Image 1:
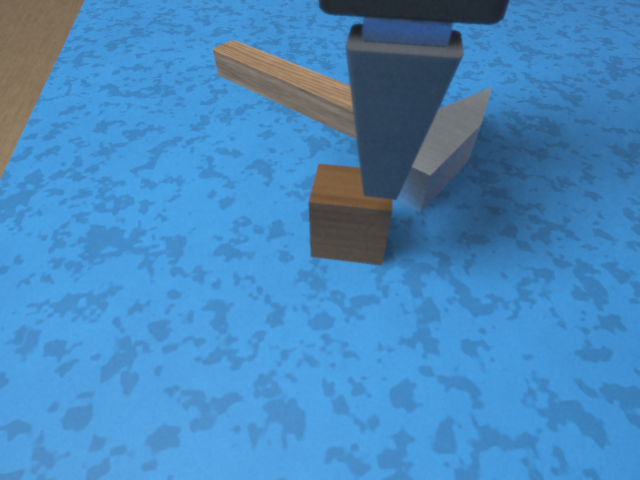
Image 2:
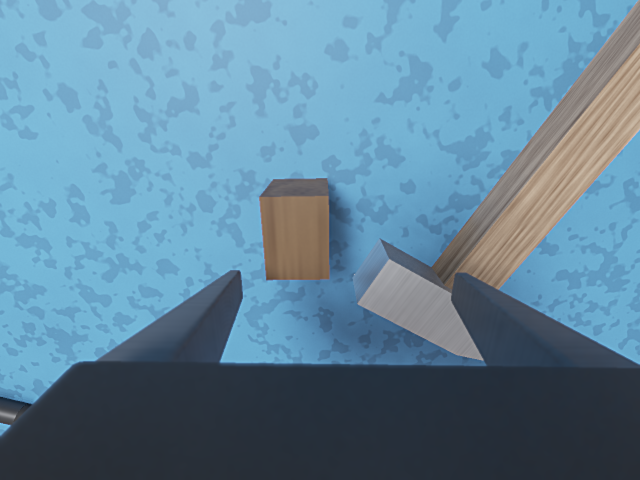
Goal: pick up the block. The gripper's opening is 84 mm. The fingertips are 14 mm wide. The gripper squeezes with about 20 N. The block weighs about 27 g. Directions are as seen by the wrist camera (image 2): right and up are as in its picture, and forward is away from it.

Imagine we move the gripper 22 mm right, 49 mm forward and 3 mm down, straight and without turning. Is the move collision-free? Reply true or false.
false

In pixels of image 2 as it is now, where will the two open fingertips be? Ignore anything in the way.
[303, 276] and [456, 278]

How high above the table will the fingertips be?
11 mm

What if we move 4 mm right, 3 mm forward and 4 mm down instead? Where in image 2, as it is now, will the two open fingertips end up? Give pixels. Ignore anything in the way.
[254, 293] and [459, 295]

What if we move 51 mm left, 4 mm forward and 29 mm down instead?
[120, 352] and [323, 355]

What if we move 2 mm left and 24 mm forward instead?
[250, 277] and [428, 279]

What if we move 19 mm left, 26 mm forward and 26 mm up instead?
[215, 222] and [390, 224]

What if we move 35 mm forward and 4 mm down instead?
[258, 283] and [424, 285]

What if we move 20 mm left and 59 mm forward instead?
[232, 269] and [377, 271]

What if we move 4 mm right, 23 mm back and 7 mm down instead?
[236, 314] and [493, 317]
